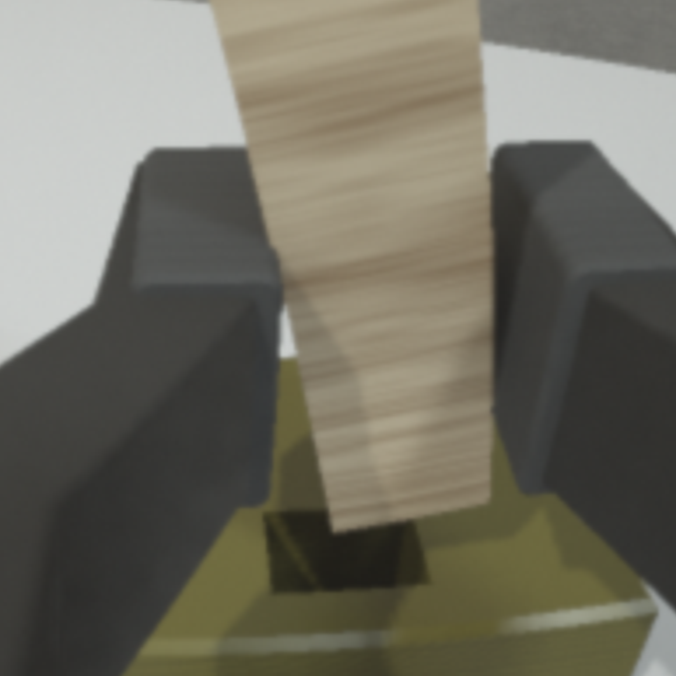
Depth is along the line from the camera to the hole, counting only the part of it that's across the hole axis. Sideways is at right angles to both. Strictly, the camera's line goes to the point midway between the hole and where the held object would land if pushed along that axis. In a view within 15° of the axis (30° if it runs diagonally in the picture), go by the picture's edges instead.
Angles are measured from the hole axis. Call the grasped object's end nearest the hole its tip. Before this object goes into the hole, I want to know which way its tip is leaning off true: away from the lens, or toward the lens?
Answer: Away from the lens

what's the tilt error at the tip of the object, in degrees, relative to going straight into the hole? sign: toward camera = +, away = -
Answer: -20°

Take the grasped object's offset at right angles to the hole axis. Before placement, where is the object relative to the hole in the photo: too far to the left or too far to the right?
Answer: It's too far to the right.

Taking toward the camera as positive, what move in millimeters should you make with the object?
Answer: -1.4 mm

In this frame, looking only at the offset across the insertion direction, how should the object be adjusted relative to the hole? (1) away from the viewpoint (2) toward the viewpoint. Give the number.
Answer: 1

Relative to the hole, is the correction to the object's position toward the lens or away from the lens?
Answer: Away from the lens

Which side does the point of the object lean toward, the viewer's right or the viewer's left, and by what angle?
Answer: The viewer's right, 8°
